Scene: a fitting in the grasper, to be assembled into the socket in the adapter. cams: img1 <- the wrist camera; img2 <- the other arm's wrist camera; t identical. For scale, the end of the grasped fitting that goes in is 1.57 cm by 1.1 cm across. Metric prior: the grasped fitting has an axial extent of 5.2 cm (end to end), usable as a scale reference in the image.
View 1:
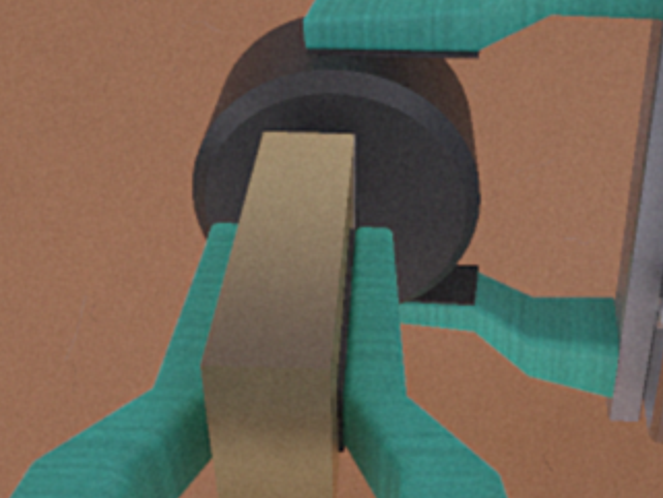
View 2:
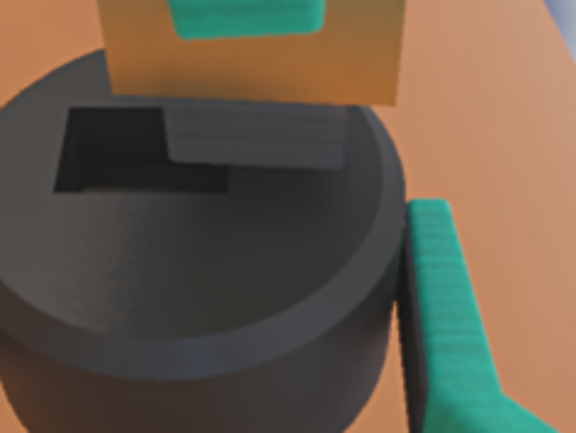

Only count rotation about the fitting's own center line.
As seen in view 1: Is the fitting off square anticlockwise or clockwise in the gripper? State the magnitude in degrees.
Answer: 0°
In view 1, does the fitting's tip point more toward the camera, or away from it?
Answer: Away
